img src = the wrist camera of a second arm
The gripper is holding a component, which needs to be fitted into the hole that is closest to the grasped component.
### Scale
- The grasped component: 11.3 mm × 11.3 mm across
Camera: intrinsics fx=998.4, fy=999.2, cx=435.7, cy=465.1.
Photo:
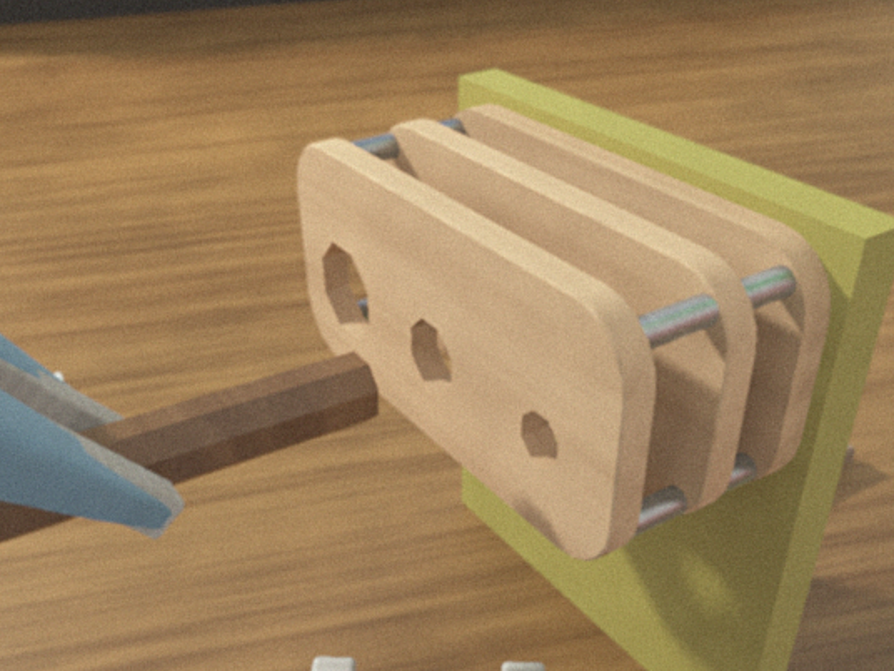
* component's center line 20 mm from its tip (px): (252, 420)
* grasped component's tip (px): (362, 386)
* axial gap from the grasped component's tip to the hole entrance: 15.3 mm
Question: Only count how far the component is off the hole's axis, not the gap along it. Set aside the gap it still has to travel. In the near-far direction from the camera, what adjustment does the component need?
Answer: Move it farther from the camera.
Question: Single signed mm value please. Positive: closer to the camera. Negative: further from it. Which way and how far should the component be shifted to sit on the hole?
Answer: -2.8
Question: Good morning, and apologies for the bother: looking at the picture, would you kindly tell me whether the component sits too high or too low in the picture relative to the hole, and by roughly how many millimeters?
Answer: Too low, by 0.9 mm
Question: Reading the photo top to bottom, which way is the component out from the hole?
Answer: Toward the bottom
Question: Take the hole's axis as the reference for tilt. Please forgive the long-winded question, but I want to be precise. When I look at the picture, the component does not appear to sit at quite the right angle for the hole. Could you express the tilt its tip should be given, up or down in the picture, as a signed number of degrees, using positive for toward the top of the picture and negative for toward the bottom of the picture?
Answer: +2°
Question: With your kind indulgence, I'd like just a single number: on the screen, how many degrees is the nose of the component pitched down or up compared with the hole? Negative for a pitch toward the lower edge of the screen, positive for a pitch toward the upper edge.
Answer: -2°
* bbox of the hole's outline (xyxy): [410, 319, 451, 393]
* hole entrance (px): (430, 356)
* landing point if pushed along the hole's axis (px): (439, 359)
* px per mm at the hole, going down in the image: 5.7
